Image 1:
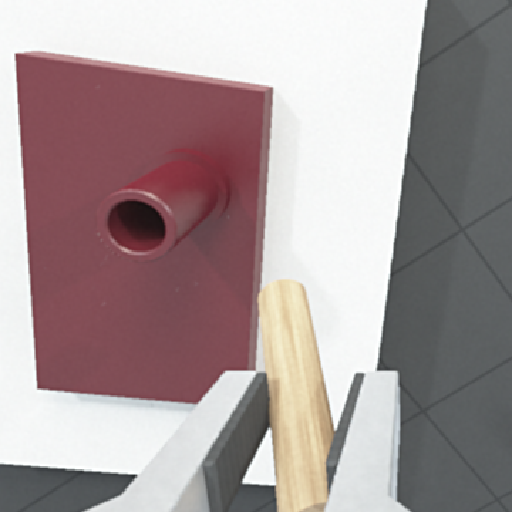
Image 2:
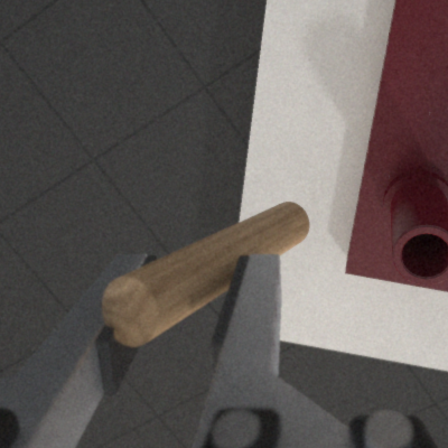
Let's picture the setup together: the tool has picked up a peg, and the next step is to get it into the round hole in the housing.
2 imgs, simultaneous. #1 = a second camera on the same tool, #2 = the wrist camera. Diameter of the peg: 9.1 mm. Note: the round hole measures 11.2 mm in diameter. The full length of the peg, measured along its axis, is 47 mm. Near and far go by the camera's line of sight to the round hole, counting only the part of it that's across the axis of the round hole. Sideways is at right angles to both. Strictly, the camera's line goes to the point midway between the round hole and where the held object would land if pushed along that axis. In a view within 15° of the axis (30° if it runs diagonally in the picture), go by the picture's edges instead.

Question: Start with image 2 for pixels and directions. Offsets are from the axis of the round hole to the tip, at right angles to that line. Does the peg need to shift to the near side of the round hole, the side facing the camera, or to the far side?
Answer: far
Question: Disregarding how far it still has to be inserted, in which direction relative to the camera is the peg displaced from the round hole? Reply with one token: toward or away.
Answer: toward
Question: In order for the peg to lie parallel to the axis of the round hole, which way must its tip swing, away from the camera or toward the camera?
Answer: toward
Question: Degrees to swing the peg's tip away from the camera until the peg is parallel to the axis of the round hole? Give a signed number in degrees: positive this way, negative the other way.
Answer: -13
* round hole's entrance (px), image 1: (135, 227)
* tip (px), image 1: (283, 297)
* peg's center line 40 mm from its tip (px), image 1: (310, 479)
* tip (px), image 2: (289, 223)
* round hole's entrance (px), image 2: (426, 256)
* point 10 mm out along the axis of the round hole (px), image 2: (430, 282)
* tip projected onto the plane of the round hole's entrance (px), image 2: (296, 204)
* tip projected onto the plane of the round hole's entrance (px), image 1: (293, 278)
